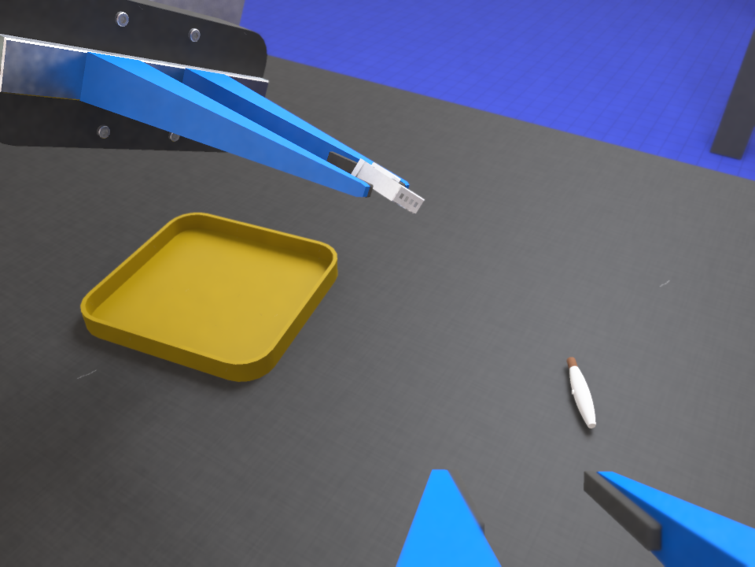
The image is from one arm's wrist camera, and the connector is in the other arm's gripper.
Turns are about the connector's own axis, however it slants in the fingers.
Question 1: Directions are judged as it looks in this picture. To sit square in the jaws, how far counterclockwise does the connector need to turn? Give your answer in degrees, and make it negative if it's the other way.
17

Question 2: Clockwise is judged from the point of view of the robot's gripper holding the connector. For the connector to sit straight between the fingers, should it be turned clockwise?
Yes

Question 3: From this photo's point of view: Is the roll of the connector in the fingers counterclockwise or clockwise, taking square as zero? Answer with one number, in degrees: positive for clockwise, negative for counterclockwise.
17

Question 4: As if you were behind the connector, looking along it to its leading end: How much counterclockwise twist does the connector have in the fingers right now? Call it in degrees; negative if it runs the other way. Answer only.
17
